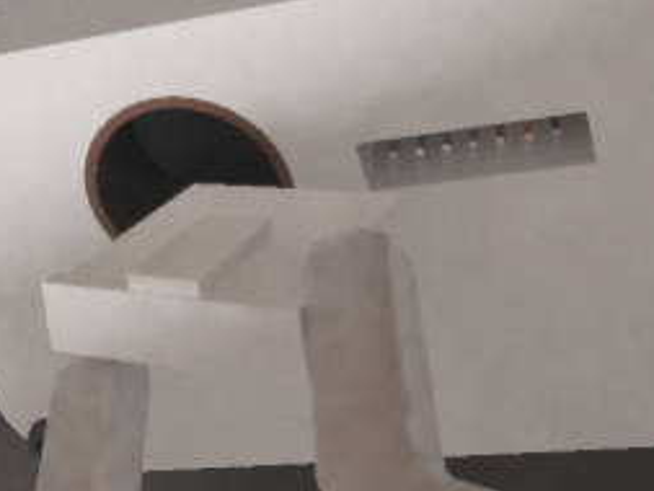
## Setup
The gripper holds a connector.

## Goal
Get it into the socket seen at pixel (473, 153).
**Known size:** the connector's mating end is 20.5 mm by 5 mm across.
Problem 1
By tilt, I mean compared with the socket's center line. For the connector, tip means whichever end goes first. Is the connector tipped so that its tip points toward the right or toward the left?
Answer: Its tip points toward the right.

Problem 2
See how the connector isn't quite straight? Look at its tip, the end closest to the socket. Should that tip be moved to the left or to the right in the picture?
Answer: Left

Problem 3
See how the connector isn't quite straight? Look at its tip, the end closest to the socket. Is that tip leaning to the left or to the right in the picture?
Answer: Right

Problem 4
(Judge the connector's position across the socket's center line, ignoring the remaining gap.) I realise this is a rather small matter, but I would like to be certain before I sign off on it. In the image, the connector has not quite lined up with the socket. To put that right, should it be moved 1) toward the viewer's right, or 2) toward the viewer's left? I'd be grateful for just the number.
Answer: 1

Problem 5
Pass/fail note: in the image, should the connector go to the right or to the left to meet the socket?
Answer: To the right

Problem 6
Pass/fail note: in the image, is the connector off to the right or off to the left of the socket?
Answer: Off to the left

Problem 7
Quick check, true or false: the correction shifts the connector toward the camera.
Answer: True

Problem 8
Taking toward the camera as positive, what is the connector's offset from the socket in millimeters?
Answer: -5 mm

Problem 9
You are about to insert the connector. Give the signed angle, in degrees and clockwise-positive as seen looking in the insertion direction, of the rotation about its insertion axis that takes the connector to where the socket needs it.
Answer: -3.9°

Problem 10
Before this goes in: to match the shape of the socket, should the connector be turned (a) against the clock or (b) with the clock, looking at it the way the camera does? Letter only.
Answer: a

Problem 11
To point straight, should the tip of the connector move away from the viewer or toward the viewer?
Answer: toward

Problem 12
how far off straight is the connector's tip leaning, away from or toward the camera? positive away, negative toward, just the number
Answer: +11.0°

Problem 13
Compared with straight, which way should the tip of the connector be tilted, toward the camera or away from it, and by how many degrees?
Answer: Toward the camera, 11.0°

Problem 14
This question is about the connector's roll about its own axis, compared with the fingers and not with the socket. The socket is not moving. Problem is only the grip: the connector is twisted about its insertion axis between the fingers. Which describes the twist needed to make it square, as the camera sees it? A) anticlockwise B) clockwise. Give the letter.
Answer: A

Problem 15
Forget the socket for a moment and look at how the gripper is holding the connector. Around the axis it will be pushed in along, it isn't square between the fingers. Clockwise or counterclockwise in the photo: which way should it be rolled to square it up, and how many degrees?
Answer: counterclockwise, 23.9 degrees
